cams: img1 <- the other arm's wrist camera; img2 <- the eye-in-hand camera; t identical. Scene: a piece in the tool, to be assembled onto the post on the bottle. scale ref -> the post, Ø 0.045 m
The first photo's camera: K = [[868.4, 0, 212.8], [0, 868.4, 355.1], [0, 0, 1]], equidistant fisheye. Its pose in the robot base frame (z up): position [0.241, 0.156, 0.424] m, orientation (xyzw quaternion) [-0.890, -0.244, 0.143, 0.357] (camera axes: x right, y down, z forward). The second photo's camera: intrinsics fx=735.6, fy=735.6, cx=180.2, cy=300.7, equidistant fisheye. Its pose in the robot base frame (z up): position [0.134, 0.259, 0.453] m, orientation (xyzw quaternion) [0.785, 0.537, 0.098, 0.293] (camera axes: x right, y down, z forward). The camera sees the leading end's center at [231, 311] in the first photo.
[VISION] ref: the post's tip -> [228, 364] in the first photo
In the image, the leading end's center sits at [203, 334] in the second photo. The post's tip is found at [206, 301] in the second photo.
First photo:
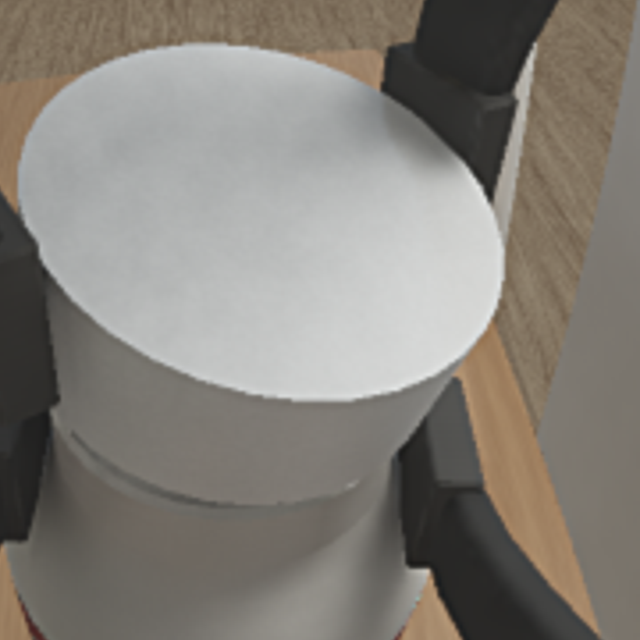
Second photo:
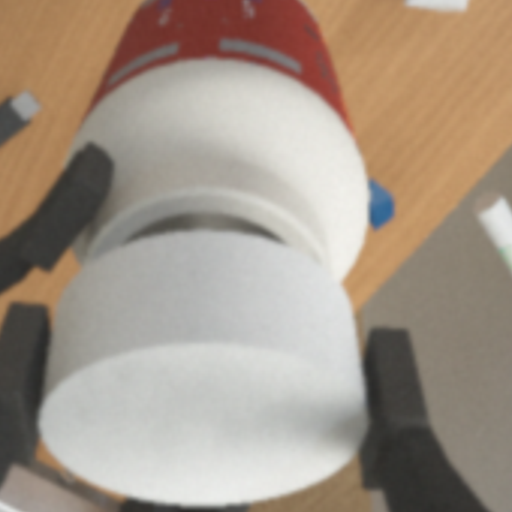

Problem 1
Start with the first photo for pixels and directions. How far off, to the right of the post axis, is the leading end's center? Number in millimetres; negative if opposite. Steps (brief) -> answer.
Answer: Leading end at [231, 311], post at [228, 364]
Gap along the axis ≈ 8.9 mm
Pushed straight on, it lands at [228, 364]
Its miss has a component of 0.3 px right
Scale that way ≈ 8.12 px/mm
Offset = 0.3 / 8.12 = 0.0 mm
=> 0.0
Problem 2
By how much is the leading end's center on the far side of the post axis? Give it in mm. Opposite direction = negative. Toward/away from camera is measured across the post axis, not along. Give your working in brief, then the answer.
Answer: The first photo: leading end at [231, 311], post at [228, 364]
The second photo: leading end at [203, 334], post at [206, 301]
Let g be the gap along the axis, d the offset away from the first photo's camera, and s the offset to the right in the first photo
s ≈ 0.0 mm
In the first photo it looks 6.1 mm out along the axis: 0.7 g + 0.72 d = 6.1
In the second photo it looks 5.7 mm out along the axis: 0.63 g - 0.65 d + 0.43 s = 5.7
Solving: g = 8.9 mm, d = -0.2 mm
=> -0.2
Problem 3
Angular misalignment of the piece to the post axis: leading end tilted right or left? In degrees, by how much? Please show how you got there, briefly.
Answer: Leading end at [231, 311]
10 mm back along its center line: [250, 254]
If it were straight, that would be at [235, 243]
The difference has a component of 15.6 px right
At about 9.28 px/mm, that's 15.6 / 9.28 = 1.7 mm
Its rear end leans asin(1.7 / 10) = 10° that way, so its leading end points left
=> 10 degrees left
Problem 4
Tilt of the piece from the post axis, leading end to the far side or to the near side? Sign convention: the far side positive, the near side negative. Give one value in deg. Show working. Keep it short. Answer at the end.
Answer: Leading end at [231, 311]
10 mm back along its center line: [250, 254]
If it were straight, that would be at [235, 243]
The difference has a component of 7.8 px to the near side
At about 5.72 px/mm, that's 7.8 / 5.72 = 1.4 mm
Its rear end leans asin(1.4 / 10) = 8° that way, so its leading end points to the far side
=> 8
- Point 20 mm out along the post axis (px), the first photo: [235, 234]
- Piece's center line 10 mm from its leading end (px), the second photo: [203, 385]
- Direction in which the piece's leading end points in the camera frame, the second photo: [0.02, -0.77, 0.63]
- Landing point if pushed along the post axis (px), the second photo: [206, 301]
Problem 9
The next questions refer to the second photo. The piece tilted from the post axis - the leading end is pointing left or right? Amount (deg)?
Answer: 4 degrees left
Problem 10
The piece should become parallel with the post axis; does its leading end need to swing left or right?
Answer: Right
